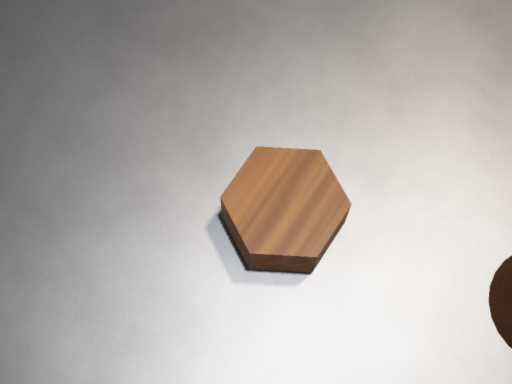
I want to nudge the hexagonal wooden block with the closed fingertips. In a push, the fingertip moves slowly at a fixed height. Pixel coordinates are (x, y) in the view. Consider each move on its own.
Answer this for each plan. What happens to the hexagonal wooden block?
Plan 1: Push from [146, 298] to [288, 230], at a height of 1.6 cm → It slides, and turns counterclockwise by about 30° (seen from above).
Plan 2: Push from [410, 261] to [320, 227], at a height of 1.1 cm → It slides along with almost no turn.
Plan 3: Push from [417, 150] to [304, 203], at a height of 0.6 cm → It slides along with almost no turn.
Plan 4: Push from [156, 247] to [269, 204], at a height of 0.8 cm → It slides, and turns clockwise by about 25° (seen from above).
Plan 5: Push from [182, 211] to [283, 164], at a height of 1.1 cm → It slides, and turns clockwise by about 50° (seen from above).
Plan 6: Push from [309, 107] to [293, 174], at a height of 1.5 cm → It slides along with almost no turn.
